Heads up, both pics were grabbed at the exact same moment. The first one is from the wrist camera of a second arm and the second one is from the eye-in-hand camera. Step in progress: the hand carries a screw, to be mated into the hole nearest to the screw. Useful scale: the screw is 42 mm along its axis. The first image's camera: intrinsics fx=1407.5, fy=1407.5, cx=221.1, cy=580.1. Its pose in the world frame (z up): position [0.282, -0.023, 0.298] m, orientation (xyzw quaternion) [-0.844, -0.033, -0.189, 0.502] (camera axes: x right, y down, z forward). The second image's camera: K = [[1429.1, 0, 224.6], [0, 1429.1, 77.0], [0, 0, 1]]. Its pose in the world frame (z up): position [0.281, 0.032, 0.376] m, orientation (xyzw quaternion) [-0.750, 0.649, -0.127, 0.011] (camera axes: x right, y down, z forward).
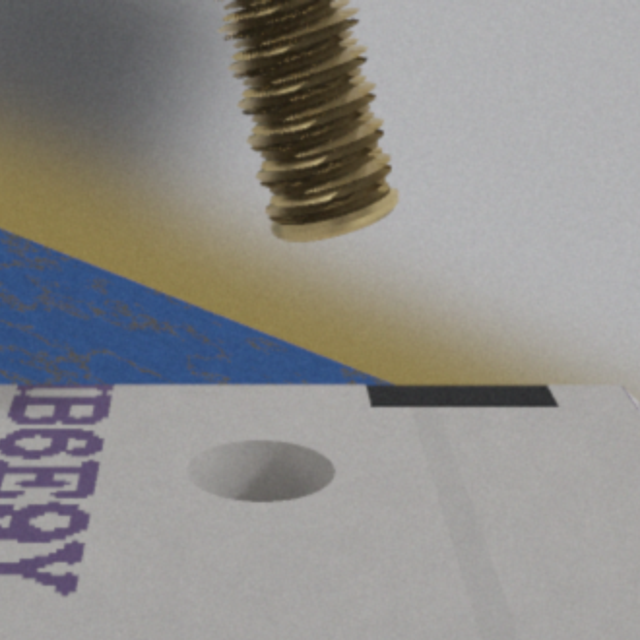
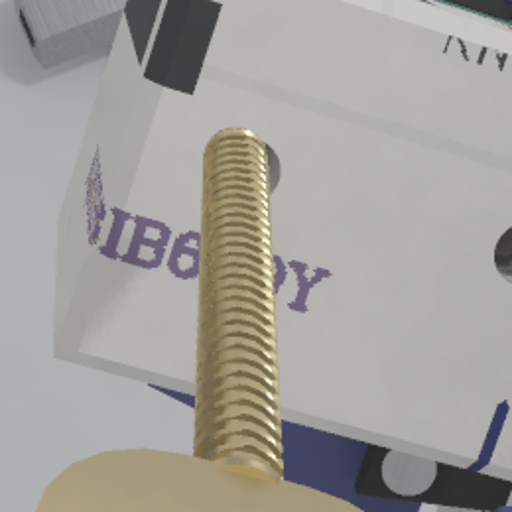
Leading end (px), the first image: [336, 221]
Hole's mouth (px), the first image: [260, 469]
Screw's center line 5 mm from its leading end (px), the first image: [294, 47]
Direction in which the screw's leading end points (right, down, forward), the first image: [0.27, 0.85, 0.45]
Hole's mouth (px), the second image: [247, 171]
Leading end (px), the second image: [235, 153]
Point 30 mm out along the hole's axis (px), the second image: [326, 325]
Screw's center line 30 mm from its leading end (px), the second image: [238, 481]
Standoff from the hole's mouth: 7 mm
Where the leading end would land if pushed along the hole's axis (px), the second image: [223, 130]
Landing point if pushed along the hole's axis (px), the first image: [327, 438]

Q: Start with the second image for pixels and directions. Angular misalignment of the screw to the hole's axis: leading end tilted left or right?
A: Right

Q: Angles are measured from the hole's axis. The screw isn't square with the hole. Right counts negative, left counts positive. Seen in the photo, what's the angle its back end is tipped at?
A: 6°

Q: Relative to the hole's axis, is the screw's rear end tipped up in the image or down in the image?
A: Down

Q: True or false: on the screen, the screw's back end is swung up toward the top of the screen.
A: False

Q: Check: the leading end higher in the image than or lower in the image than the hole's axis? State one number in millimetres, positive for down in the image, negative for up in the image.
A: -3

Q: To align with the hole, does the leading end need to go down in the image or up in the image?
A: Down

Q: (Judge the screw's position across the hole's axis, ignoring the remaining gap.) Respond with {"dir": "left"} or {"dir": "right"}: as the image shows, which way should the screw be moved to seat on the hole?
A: {"dir": "right"}

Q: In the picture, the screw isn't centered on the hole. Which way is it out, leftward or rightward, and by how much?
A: Leftward, 2 mm
